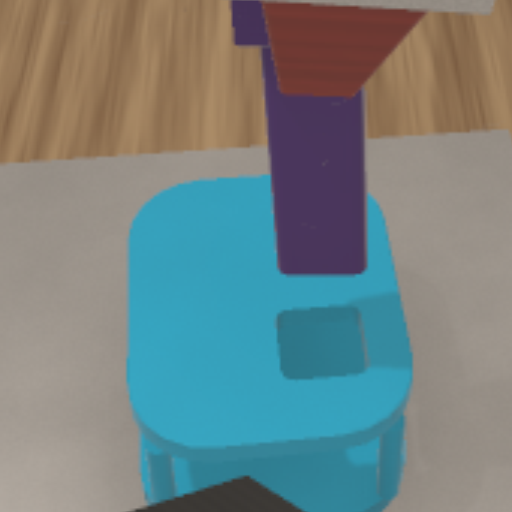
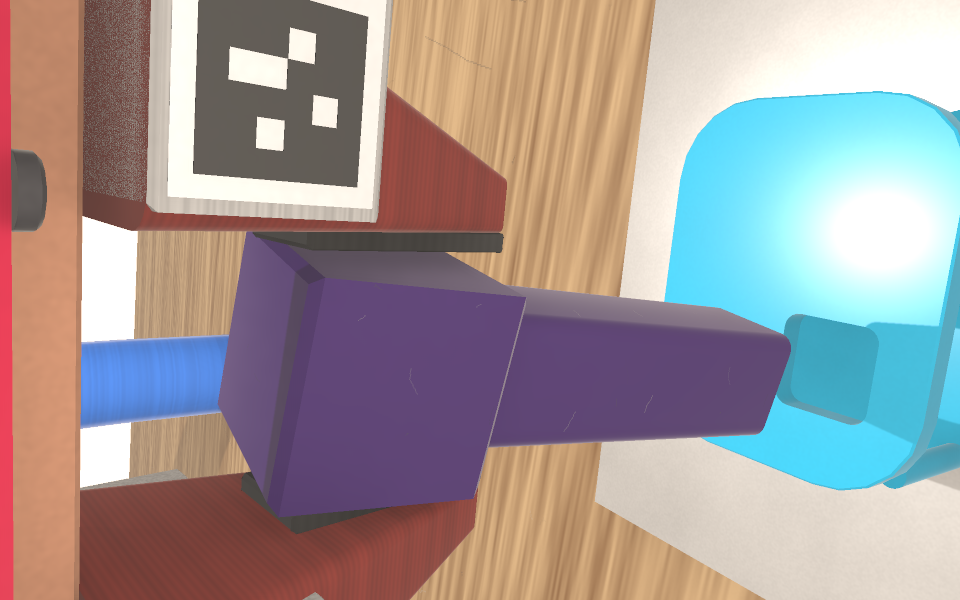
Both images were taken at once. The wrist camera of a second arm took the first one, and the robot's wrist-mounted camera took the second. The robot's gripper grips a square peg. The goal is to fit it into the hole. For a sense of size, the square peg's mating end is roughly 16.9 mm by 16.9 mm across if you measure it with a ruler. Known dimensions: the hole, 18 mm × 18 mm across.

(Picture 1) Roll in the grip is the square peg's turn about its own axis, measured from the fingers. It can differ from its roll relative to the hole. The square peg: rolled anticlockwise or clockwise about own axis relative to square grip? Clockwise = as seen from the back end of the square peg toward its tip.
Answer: Clockwise

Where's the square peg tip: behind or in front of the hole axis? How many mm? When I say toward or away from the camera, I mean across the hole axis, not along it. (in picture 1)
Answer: Behind, 1.7 mm

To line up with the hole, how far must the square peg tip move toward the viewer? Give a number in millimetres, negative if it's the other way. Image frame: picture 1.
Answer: 1.7

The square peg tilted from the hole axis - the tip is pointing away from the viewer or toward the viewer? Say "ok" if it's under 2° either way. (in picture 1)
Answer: Toward

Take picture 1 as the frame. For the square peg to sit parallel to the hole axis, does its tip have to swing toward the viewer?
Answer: No

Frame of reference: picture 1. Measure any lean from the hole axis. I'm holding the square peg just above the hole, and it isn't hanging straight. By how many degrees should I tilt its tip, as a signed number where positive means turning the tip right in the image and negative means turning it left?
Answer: -3°

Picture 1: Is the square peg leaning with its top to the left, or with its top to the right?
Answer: Top to the left

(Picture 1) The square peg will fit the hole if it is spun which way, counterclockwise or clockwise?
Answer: counterclockwise

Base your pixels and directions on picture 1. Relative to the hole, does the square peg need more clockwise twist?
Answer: No.
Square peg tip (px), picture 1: [323, 243]
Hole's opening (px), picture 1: [321, 341]
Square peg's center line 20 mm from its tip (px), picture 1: [319, 163]
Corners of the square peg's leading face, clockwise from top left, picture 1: [282, 214], [367, 213], [366, 274], [276, 275]
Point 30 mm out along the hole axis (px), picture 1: [323, 242]
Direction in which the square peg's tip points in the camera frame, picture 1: [0.02, 0.80, 0.60]
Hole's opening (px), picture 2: [823, 367]
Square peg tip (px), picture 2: [733, 369]
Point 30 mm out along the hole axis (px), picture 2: [723, 379]
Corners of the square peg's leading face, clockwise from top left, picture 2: [709, 303], [795, 339], [759, 440], [680, 395]
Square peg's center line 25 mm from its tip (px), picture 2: [623, 365]
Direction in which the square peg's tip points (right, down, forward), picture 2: [0.83, 0.07, 0.55]
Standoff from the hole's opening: 27.9 mm
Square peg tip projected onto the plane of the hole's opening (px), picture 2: [826, 359]
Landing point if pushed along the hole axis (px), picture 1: [321, 334]

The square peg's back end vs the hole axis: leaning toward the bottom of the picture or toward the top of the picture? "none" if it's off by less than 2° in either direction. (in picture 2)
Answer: Up

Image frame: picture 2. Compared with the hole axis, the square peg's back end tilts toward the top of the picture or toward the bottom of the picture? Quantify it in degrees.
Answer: Up, 5°
